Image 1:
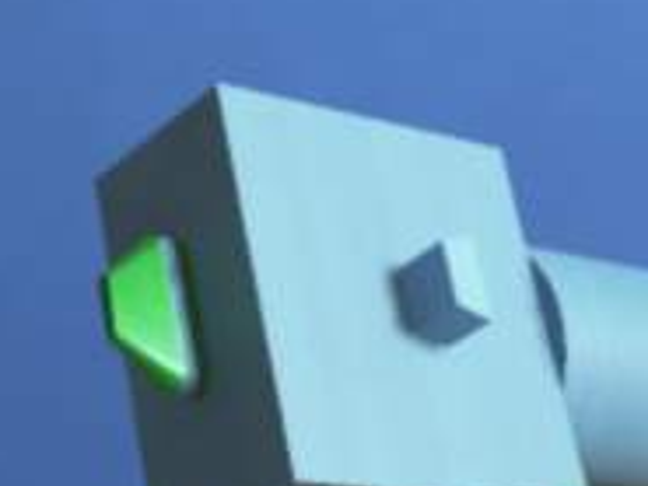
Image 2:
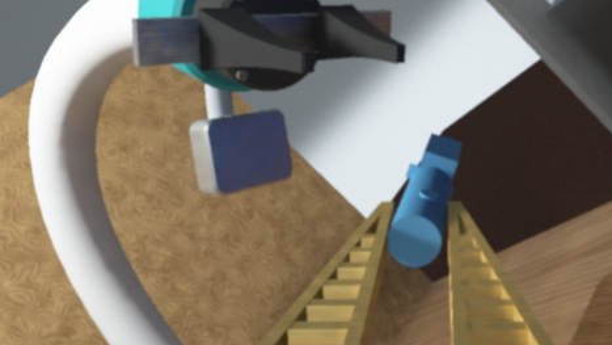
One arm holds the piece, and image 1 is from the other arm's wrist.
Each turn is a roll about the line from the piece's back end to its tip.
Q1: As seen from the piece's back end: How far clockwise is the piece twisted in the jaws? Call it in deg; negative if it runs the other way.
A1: 18
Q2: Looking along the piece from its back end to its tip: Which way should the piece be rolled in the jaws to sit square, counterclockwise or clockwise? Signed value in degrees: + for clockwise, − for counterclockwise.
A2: -18
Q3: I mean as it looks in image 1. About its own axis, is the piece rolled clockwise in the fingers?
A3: no
